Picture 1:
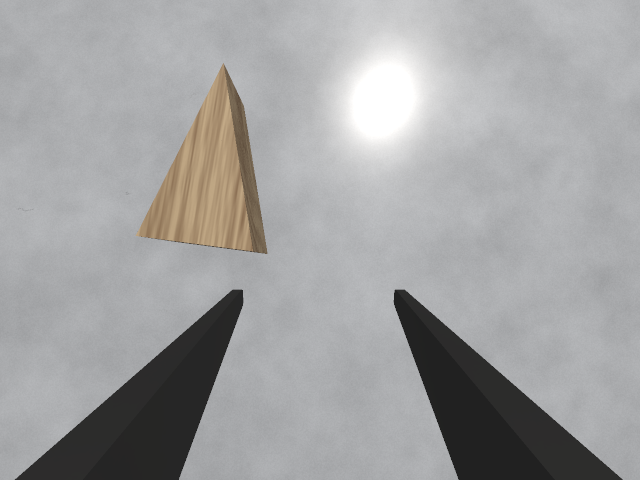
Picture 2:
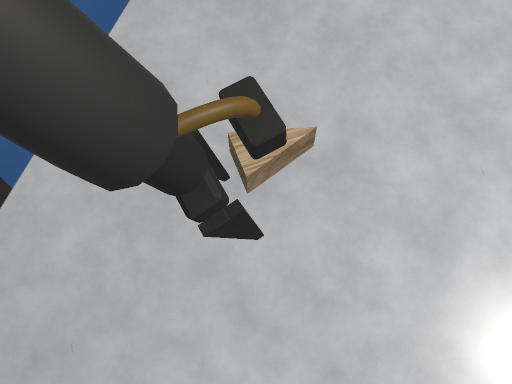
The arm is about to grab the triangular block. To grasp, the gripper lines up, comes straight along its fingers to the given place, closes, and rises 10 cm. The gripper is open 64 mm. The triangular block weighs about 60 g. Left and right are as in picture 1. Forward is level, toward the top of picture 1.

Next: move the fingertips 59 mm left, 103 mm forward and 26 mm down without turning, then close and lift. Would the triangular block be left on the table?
No

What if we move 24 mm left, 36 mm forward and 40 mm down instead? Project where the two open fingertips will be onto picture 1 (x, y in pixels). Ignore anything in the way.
(218, 223) and (333, 223)

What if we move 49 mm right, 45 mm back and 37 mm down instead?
(351, 374) and (471, 374)

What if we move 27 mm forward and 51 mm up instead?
(200, 214) and (436, 213)

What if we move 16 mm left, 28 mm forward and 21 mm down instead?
(222, 234) and (350, 234)

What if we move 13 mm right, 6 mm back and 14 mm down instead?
(278, 305) and (415, 305)

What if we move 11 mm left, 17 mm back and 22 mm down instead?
(230, 325) and (360, 325)
